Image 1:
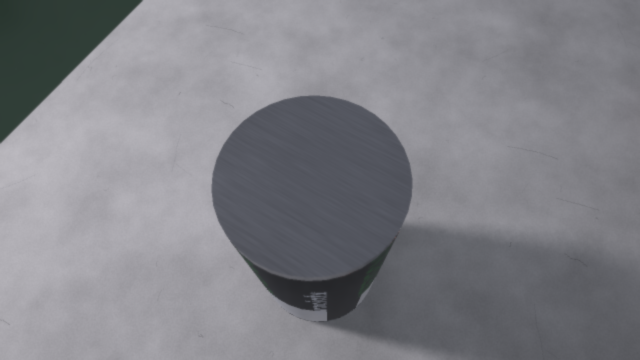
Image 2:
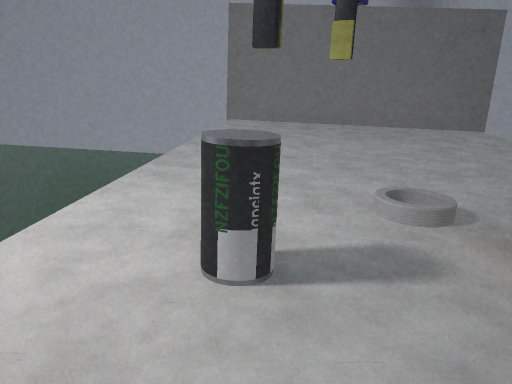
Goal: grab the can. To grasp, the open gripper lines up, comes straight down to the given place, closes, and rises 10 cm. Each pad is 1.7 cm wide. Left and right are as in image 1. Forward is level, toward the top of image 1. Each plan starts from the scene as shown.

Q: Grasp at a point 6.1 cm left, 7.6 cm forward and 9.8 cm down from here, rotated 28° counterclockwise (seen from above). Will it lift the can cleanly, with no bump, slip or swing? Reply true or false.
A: false

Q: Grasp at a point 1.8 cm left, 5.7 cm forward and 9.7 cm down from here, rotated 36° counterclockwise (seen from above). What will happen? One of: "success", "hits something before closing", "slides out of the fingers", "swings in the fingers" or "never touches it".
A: success

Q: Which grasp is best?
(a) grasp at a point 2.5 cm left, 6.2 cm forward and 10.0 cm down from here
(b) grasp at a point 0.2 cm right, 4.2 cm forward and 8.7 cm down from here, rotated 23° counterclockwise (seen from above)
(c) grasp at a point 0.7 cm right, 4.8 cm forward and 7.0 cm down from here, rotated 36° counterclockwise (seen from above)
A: (a)
